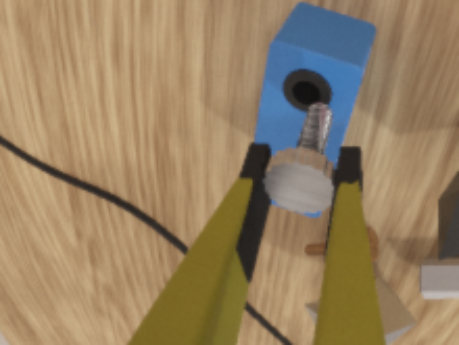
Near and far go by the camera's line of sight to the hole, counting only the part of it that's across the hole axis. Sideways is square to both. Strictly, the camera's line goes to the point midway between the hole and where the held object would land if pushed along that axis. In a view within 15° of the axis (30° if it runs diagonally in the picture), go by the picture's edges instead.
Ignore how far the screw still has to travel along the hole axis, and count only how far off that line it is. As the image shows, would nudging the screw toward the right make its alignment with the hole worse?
Yes

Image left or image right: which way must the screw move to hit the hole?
Image left

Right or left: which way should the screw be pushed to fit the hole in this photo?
It should be pushed to the left.

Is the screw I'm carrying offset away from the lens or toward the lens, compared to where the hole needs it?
It's offset away from the lens.

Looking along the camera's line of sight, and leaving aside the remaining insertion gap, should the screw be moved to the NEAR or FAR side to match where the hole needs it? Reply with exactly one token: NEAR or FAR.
NEAR

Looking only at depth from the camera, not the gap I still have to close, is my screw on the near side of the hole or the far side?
It's on the far side.

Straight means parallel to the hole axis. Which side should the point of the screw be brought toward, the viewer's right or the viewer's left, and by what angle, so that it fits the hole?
The viewer's right, 4°

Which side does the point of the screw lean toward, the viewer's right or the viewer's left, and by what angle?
The viewer's left, 4°
